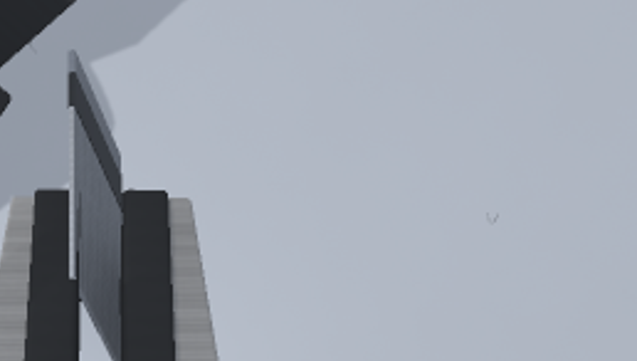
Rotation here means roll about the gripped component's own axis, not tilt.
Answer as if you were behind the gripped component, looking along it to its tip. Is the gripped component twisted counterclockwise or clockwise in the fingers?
counterclockwise

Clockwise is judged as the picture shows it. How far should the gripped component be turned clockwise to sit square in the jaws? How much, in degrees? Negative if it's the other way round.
19

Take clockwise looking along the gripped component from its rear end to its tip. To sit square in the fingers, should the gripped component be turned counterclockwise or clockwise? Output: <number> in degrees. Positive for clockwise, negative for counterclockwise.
19
